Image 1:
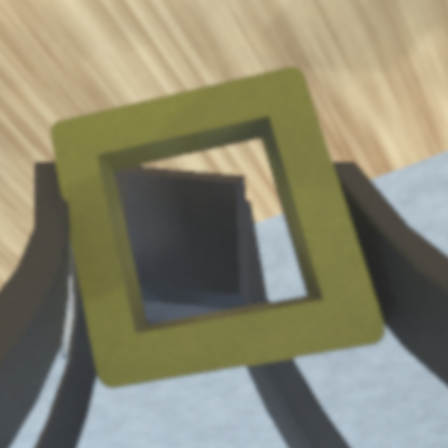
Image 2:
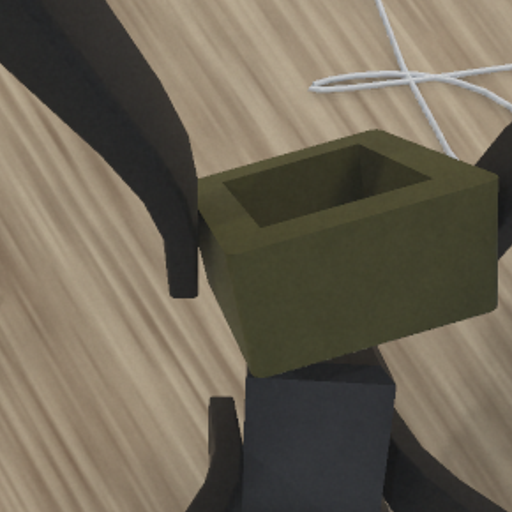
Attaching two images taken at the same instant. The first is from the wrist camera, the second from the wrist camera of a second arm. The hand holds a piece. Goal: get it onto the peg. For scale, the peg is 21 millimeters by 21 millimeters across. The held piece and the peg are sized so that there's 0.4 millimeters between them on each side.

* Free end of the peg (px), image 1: (182, 231)
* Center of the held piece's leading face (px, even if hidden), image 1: (205, 230)
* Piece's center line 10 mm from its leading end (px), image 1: (204, 226)
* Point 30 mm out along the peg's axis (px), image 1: (229, 176)
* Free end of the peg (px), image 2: (314, 339)
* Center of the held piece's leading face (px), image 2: (330, 291)
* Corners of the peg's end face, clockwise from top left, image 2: (259, 318), (361, 323), (380, 365), (260, 359)
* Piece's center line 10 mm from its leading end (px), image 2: (322, 231)
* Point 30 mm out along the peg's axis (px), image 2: (330, 144)
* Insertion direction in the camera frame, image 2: [0.00, 0.95, 0.32]
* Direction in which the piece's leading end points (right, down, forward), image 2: [0.24, 0.86, 0.45]
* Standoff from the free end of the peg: 9 mm
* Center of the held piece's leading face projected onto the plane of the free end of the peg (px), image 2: (326, 344)
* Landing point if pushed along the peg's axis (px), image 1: (193, 242)
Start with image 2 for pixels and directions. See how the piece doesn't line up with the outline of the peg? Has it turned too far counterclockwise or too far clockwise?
counterclockwise
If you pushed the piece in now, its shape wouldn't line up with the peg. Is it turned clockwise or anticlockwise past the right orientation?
It's turned anticlockwise past it.
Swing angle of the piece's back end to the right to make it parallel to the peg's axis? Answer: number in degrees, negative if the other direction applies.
11
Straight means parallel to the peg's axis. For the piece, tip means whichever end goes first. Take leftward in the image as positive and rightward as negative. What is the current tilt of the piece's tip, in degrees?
-11°
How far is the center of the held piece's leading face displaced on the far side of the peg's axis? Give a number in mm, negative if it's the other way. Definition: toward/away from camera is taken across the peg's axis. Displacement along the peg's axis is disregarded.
-1
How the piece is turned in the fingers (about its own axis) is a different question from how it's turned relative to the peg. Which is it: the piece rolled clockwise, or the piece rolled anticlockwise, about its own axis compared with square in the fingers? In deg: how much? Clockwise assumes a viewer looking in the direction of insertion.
11° anticlockwise
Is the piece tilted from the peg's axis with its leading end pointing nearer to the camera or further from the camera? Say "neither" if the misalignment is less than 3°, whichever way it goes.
Further
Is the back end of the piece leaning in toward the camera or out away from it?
toward
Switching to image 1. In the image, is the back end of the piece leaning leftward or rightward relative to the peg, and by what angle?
Leftward, 13°
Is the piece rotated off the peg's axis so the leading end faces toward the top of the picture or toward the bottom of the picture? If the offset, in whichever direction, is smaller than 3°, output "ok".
Up
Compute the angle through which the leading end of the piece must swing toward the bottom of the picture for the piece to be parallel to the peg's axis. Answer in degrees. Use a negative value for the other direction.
9
